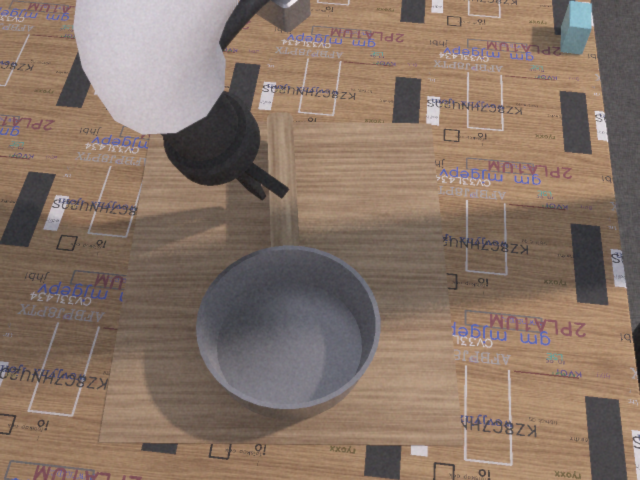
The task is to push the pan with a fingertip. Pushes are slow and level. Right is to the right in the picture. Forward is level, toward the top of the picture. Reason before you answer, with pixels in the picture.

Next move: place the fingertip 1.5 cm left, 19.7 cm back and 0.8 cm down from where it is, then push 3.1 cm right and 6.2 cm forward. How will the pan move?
Center of mass: (288, 322)
Path: (222, 430) to (271, 347)
Looking along the push, its line passes 0.1 cm left of the center of mass.
That leaves almost no lever to turn it.
Answer: It slides along with almost no turn.
